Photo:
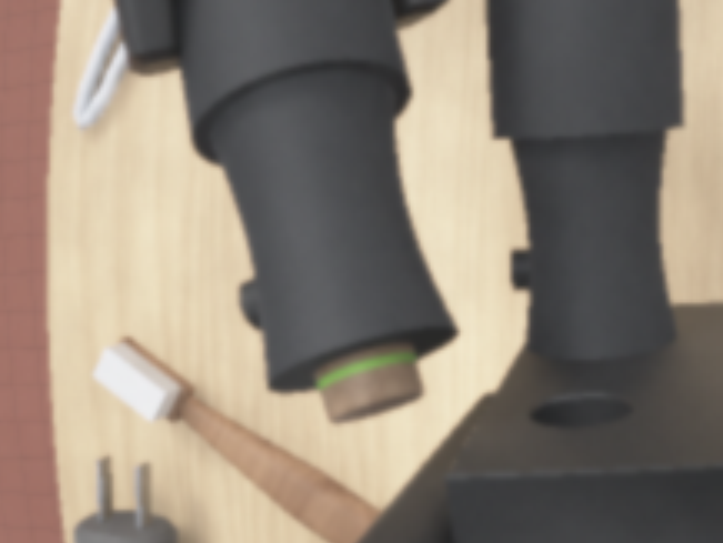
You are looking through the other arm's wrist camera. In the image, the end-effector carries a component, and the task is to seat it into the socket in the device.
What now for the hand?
Swing the component's rear end 11° to the right and 23° toward the viewer, pivoting on its leading end. Move the component 23.4 mm to the right and 1.5 mm away from the viewer. Then slide it straight in.
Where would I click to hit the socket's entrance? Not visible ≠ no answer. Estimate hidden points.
(581, 409)
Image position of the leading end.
(377, 408)
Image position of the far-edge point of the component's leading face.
(386, 412)
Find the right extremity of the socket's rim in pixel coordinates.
(631, 403)
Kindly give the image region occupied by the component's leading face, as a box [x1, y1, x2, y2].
[331, 393, 424, 424]
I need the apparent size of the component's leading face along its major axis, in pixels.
97
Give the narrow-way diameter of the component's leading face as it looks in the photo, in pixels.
14
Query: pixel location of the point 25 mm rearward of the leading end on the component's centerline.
(322, 205)
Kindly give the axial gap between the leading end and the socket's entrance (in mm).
3.2
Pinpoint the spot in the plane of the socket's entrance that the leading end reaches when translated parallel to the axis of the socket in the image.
(381, 435)
